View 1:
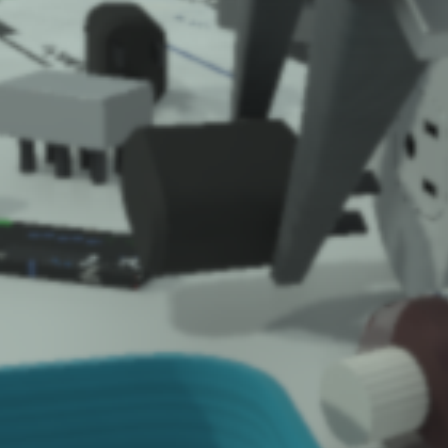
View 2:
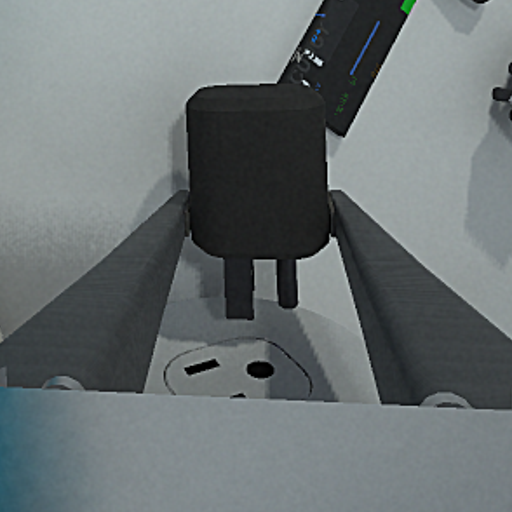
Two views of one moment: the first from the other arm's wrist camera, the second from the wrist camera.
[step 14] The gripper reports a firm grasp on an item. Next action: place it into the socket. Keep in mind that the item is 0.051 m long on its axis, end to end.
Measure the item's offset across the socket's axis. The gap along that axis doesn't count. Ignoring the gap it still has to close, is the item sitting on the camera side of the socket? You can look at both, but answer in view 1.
No

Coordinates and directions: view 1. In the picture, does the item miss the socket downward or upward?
It misses downward in the picture.

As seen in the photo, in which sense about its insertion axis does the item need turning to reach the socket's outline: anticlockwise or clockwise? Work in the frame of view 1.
anticlockwise

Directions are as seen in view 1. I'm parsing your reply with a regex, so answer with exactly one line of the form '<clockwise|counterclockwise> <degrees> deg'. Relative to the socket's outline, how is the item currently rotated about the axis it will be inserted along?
clockwise 30.9 deg

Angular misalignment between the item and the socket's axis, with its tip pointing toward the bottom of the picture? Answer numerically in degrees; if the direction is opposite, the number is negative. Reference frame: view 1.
0.2

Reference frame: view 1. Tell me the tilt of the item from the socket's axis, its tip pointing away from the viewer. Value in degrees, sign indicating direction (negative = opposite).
1.3
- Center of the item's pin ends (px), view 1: [363, 185]
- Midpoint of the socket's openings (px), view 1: [420, 152]
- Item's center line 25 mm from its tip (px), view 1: [255, 193]
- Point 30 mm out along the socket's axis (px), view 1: [286, 162]
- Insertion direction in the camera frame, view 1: [0.92, -0.09, 0.38]
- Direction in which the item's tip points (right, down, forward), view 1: [0.91, -0.08, 0.40]
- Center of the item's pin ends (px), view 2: [262, 304]
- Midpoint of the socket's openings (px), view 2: [236, 377]
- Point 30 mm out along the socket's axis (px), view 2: [232, 236]
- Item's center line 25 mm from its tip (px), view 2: [258, 200]
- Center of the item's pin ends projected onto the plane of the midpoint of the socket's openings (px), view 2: [263, 337]
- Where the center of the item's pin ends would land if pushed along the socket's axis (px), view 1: [397, 182]

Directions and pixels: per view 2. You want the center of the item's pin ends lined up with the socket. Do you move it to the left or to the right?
Left
